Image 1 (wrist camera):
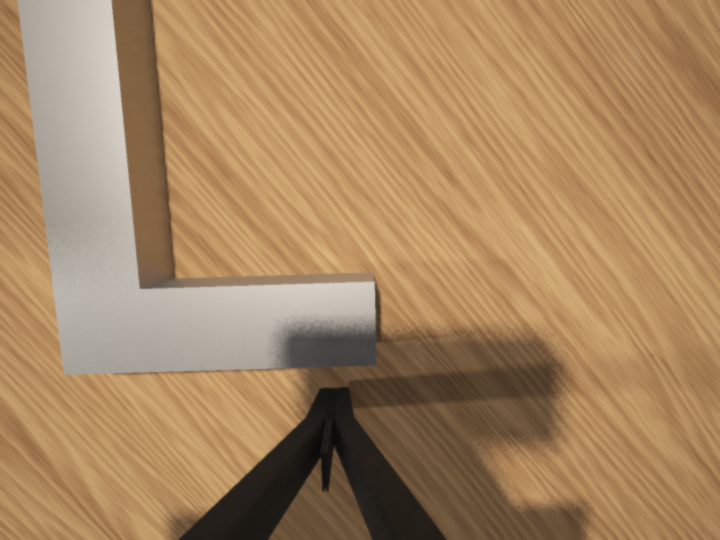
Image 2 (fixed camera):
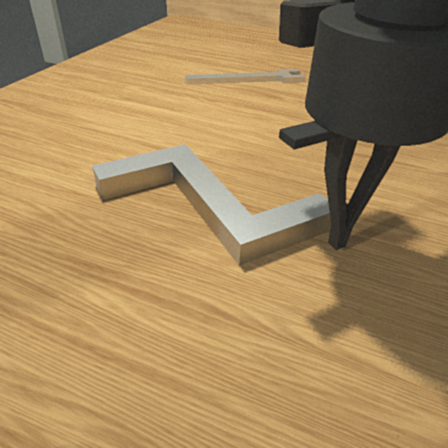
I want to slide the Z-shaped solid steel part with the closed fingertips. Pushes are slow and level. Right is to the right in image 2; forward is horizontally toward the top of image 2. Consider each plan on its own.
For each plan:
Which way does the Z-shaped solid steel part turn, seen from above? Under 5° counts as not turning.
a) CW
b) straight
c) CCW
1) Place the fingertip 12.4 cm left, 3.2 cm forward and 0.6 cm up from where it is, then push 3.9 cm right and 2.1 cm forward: b
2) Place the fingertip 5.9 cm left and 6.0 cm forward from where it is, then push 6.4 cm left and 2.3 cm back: b
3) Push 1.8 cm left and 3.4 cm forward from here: c
